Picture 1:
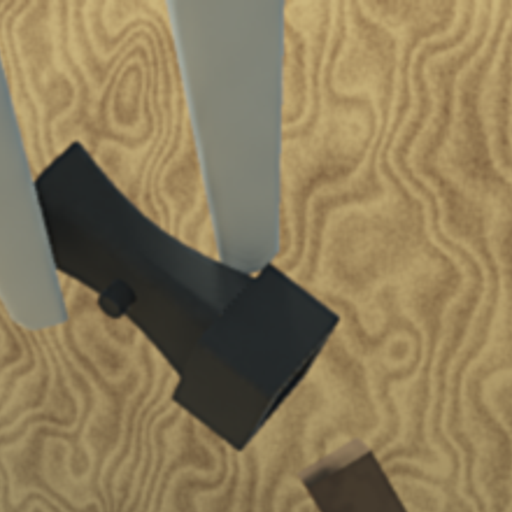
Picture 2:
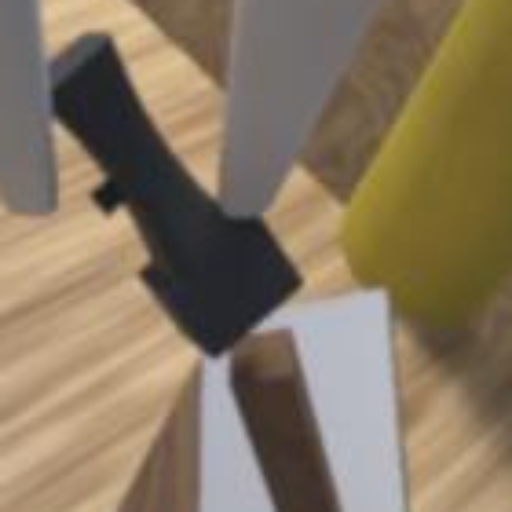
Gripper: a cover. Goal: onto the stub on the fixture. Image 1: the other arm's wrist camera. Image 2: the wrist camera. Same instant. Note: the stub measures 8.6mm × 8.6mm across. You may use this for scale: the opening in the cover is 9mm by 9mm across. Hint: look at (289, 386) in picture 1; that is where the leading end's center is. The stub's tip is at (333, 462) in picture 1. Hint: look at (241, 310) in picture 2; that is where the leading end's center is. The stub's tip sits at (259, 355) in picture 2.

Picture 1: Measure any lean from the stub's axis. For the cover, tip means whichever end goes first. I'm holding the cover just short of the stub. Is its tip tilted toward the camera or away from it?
Toward the camera.

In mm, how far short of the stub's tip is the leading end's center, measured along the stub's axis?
11 mm

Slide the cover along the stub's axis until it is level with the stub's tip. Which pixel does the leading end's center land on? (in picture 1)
(336, 465)

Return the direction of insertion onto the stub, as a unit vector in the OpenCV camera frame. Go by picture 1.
[0.52, 0.82, 0.26]

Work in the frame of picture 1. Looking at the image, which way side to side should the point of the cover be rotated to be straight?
Left

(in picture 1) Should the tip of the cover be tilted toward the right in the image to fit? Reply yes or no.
no

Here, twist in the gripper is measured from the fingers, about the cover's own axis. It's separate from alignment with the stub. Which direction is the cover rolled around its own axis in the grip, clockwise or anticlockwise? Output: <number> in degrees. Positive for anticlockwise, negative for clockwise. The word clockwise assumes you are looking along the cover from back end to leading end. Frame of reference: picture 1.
19

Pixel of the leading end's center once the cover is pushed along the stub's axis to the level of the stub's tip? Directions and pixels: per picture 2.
(260, 368)

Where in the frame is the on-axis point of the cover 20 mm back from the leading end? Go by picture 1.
(154, 281)

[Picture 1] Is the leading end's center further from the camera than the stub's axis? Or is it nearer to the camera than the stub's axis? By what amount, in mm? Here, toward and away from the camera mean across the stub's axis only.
Nearer, 2 mm

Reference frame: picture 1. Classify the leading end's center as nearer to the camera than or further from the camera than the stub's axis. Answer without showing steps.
Nearer

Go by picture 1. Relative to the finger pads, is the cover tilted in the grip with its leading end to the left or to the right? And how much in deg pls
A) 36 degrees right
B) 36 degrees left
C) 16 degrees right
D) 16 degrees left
A

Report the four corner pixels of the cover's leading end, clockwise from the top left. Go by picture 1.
(343, 314), (306, 375), (238, 455), (271, 399)

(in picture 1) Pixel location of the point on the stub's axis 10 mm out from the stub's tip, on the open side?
(290, 391)

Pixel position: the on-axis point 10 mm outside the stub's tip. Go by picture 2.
(243, 303)

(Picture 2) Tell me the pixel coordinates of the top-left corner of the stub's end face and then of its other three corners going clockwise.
(228, 337), (290, 326), (292, 374), (228, 385)

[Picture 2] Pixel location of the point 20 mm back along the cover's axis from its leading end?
(149, 180)

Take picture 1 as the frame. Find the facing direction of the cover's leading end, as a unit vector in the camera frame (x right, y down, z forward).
[0.78, 0.62, -0.07]

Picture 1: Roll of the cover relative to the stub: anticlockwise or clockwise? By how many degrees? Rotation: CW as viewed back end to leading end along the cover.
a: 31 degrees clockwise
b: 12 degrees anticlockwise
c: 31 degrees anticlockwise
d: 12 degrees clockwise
c

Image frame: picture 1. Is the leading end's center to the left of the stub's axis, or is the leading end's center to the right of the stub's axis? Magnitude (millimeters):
0 mm

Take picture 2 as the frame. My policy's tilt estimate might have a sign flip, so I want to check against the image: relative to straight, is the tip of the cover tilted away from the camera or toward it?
The tip is tilted toward the camera.

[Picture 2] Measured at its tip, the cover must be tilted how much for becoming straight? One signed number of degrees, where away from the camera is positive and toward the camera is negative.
+21°
